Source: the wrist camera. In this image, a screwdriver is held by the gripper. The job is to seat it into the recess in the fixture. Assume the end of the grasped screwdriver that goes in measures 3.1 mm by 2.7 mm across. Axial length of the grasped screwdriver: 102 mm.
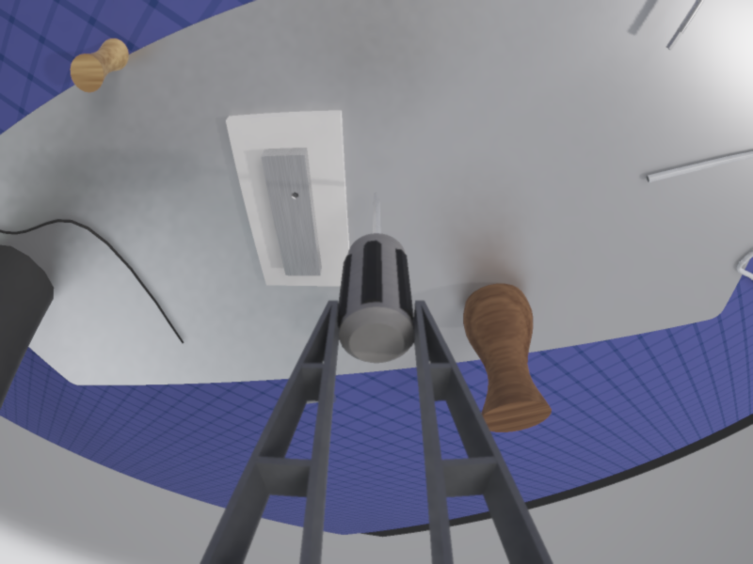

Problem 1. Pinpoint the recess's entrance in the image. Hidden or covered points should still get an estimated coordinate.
[295, 195]

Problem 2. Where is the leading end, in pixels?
[376, 194]

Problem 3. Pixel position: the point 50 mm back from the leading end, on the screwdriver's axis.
[376, 247]

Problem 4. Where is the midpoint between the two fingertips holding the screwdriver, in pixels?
[376, 315]

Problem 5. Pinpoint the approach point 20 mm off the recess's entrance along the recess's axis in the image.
[287, 221]

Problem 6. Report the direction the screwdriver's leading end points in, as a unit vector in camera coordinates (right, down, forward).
[0.00, -0.57, 0.82]

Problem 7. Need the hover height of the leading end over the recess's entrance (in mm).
2 mm

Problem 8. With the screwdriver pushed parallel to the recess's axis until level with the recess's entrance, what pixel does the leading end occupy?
[376, 191]

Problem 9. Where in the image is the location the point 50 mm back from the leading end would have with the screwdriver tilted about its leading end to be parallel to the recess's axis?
[373, 270]

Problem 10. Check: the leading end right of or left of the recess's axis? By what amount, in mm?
right, 38 mm

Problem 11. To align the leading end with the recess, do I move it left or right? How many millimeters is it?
left, 38 mm

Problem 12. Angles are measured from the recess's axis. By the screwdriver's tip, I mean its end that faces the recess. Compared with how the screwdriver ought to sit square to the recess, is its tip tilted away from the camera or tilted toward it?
Away from the camera

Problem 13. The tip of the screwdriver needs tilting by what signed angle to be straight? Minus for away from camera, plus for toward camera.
+13°

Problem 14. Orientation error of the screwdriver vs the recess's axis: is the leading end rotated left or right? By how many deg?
right, 1°

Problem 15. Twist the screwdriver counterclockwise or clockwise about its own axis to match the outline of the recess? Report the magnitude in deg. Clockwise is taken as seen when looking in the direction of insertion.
Unclear from this view: somewhere between 37° clockwise and 9° counterclockwise. I'd look again from closer, or from another side.

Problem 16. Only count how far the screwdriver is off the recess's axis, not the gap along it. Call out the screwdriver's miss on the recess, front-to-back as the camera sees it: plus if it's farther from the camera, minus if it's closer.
-10 mm

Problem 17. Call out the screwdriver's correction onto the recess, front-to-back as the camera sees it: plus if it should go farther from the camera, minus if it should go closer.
+10 mm

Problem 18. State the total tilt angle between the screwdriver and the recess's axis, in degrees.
13°
